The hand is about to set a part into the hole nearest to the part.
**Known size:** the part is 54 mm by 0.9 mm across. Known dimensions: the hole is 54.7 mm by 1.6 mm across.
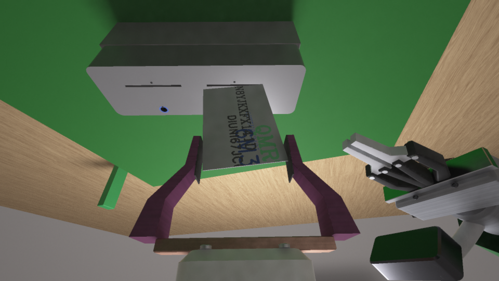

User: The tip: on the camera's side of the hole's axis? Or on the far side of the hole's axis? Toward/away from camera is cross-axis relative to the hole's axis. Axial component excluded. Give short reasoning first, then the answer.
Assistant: Tip at [233, 87], hole at [234, 85]
Gap along the axis ≈ 14.4 mm
Pushed straight in, it lands at [233, 77]
Its miss has a component of 7.9 px towards the camera
Scale that way ≈ 0.87 px/mm
Offset = 7.9 / 0.87 = 9.1 mm
Answer: Camera's side
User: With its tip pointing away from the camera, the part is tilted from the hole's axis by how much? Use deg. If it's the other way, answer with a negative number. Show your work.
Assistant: If it were straight, the part would be seen about 38° from end-on
It's seen about 34° from end-on
Its back end leans 38 - 34 = 4° towards the camera, so its tip points away from the camera
Answer: 4
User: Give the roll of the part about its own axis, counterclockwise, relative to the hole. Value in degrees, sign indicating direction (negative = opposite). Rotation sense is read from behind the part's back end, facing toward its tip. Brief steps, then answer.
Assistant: Across its tip, its midline runs from [204, 89] to [261, 84]
Matched to the hole, that would run from [204, 89] to [261, 84]
So it's rolled about 0°
Answer: 0
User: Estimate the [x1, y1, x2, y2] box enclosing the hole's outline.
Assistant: [207, 84, 261, 86]
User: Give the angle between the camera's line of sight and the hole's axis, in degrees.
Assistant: 38°
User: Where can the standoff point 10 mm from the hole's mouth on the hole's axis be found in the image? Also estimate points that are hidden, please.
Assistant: [234, 91]
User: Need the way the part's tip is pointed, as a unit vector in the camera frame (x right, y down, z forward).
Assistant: [-0.13, -0.76, 0.64]
